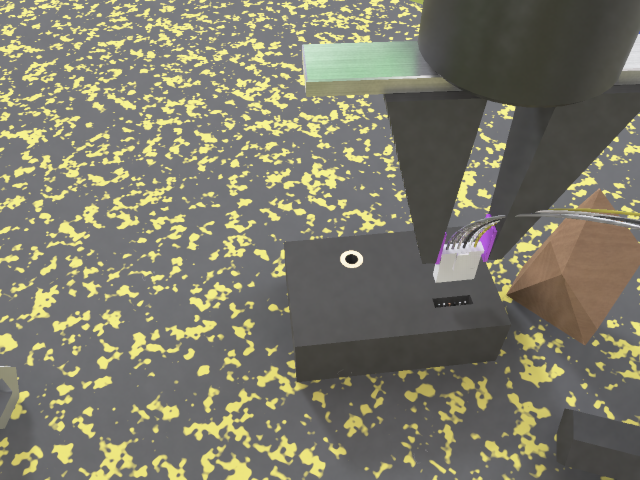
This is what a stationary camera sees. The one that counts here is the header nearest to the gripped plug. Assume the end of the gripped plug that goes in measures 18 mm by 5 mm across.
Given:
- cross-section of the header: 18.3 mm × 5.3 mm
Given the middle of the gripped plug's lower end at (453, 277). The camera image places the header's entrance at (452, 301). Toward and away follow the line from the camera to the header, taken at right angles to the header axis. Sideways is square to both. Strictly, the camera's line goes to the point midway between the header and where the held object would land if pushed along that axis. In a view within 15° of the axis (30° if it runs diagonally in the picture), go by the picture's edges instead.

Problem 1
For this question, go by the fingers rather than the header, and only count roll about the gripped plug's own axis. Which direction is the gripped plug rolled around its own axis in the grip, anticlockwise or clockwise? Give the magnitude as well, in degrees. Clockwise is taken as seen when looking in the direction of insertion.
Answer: 2° anticlockwise

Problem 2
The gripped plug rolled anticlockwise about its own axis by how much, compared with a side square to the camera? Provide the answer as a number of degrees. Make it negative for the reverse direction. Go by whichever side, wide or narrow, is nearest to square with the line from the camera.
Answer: 27

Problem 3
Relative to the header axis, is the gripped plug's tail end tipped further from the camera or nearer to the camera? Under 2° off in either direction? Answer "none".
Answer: none

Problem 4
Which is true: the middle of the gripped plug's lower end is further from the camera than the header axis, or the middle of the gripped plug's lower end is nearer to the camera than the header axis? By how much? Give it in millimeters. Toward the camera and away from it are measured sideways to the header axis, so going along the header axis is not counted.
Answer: 5.8 mm further

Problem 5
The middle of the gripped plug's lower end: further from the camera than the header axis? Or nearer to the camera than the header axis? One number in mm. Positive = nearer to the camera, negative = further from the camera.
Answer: -5.8
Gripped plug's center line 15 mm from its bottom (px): (458, 255)
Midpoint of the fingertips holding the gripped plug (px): (458, 254)
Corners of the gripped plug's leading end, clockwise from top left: (432, 274), (470, 271), (473, 279), (435, 283)
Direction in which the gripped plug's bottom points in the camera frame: [0.00, 0.68, 0.73]
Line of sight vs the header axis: 38°
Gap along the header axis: 10.0 mm
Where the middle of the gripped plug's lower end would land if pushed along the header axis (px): (449, 290)
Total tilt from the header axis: 1°
